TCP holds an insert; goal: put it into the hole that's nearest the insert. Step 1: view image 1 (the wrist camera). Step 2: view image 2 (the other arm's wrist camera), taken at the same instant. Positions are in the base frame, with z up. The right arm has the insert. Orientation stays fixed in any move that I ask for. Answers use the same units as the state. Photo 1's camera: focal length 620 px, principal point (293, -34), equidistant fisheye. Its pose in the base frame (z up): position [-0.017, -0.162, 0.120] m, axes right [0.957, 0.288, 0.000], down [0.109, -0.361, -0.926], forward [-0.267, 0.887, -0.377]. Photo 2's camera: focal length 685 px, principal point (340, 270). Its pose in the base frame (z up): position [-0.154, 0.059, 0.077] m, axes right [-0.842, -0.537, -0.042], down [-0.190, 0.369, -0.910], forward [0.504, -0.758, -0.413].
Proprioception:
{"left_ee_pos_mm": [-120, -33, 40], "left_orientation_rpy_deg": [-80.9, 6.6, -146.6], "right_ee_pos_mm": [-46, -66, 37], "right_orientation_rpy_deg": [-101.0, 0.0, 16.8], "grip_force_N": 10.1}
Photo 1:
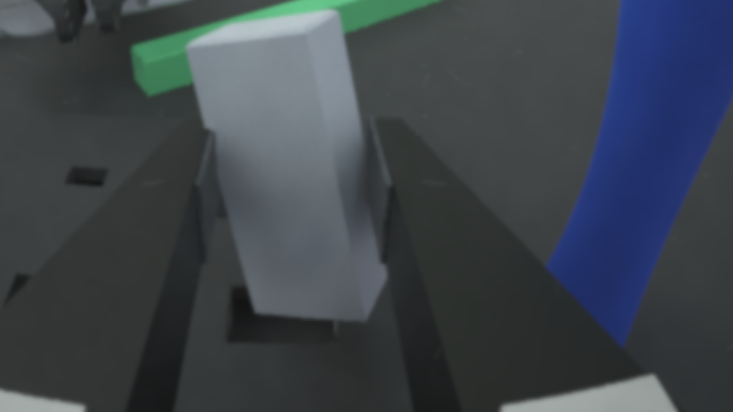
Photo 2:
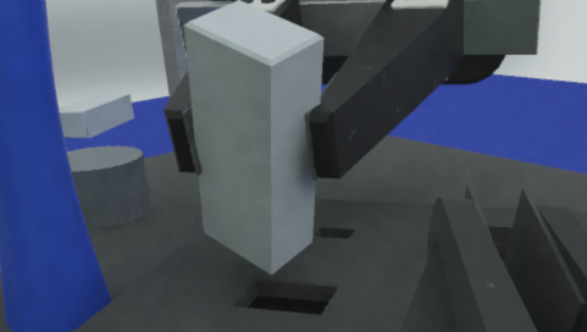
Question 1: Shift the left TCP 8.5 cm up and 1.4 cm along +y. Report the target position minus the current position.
[0, 14, 85]
